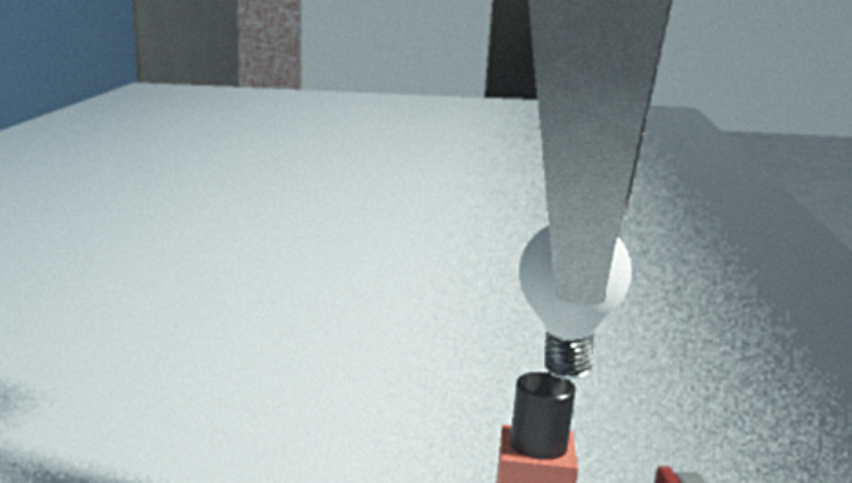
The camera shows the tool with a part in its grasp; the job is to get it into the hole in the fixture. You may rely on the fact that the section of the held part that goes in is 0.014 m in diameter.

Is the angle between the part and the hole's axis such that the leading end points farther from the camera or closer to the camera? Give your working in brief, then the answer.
If it were straight, the part would be seen about 65° from end-on
It's seen about 56° from end-on
Its top leans 65 - 56 = 9° closer to the camera, so its leading end points farther from the camera
So: farther
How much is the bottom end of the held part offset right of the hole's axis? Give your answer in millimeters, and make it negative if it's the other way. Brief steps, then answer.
Leading end at [567, 366], hole at [546, 383]
Gap along the axis ≈ 7.5 mm
Pushed straight in, it lands at [564, 389]
Its miss has a component of 19.3 px right
Scale that way ≈ 3.47 px/mm
Offset = 19.3 / 3.47 = 5.6 mm
So: 5.6
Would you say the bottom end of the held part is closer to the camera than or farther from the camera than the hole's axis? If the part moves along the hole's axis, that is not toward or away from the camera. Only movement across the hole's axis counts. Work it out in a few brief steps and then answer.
Leading end at [567, 366], hole at [546, 383]
Gap along the axis ≈ 7.5 mm
Pushed straight in, it lands at [564, 389]
Its miss has a component of 3.0 px closer to the camera
Scale that way ≈ 1.46 px/mm
Offset = 3.0 / 1.46 = 2.1 mm
So: closer
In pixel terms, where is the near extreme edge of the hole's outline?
[544, 394]
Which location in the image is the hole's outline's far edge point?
[547, 373]
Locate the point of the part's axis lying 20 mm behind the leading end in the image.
[571, 308]
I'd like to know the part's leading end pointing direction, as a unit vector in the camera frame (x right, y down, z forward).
[0.09, 0.86, 0.50]
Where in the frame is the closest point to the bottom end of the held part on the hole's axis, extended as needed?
[548, 361]
